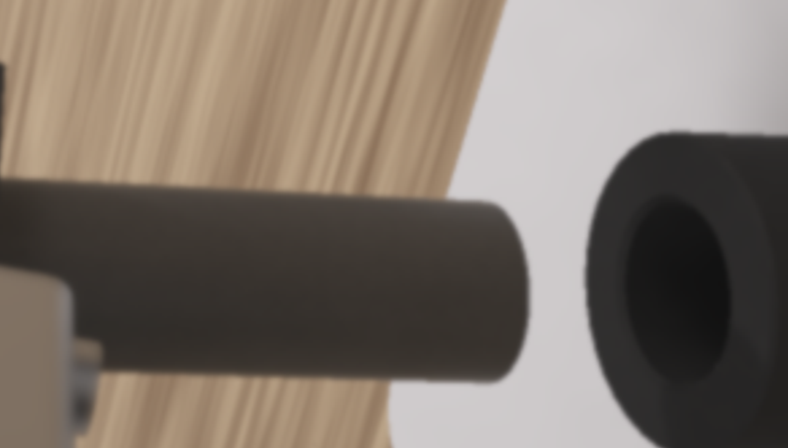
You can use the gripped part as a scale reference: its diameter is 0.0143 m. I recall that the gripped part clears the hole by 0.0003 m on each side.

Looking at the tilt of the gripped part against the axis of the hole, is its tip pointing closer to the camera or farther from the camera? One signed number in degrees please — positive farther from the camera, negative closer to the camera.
-2
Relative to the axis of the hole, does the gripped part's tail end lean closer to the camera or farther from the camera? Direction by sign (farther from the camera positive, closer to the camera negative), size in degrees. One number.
2
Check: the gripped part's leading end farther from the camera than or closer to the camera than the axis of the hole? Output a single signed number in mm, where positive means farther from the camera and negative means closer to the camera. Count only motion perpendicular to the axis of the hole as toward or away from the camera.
-1
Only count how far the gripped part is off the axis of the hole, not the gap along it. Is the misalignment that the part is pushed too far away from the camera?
No
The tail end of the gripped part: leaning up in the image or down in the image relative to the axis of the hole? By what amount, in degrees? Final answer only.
up, 1 degree
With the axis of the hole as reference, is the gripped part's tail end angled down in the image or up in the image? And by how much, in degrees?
up, 1 degree
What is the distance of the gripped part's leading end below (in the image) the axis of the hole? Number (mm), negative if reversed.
0
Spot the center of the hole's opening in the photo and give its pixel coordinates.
x=670, y=292
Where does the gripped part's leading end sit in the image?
x=485, y=291
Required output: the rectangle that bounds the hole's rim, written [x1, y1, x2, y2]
[619, 201, 726, 385]
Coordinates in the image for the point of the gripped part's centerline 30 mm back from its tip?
x=126, y=277
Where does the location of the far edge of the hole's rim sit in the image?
x=619, y=291
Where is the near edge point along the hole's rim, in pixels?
x=726, y=293
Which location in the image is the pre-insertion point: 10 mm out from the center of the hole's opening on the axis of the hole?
x=562, y=290
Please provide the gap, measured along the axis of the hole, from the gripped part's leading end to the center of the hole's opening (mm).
18 mm
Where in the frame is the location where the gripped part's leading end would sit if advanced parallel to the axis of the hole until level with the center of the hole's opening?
x=678, y=294
